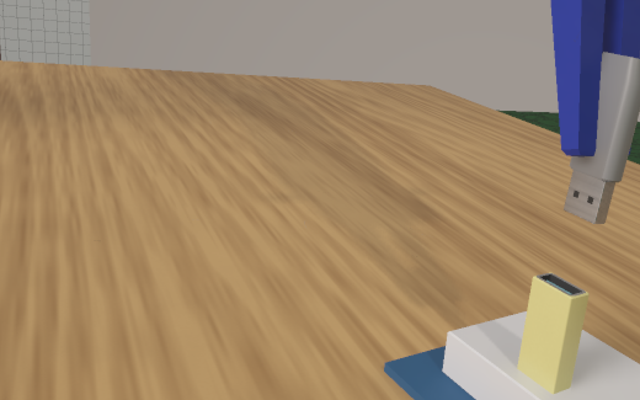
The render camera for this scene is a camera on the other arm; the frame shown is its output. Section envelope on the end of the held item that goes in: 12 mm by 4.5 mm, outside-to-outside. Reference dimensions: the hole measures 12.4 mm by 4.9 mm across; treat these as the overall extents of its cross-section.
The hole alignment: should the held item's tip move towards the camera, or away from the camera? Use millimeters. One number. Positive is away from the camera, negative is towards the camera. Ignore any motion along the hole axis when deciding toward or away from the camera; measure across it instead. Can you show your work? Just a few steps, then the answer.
Leading end at (583, 217), hole at (560, 284)
Gap along the axis ≈ 18.7 mm
Pushed straight in, it lands at (571, 279)
Its miss has a component of 6.8 px away from the camera
Scale that way ≈ 1.37 px/mm
Offset = 6.8 / 1.37 = 5.0 mm
=> -5.0
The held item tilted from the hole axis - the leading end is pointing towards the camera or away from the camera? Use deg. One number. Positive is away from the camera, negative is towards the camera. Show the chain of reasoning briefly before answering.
If it were straight, the held item would be seen about 73° from end-on
It's seen about 77° from end-on
Its back end leans 77 - 73 = 4° away from the camera, so its leading end points towards the camera
=> -4
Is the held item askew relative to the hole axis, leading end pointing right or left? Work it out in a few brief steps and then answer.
Leading end at (583, 217)
30 mm back along its center line: (611, 109)
If it were straight, that would be at (604, 108)
The difference has a component of 6.9 px right
At about 3.86 px/mm, that's 6.9 / 3.86 = 1.8 mm
Its back end leans asin(1.8 / 30) = 3° that way, so its leading end points left
=> left
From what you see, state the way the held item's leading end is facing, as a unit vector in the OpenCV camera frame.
[-0.21, 0.95, 0.22]
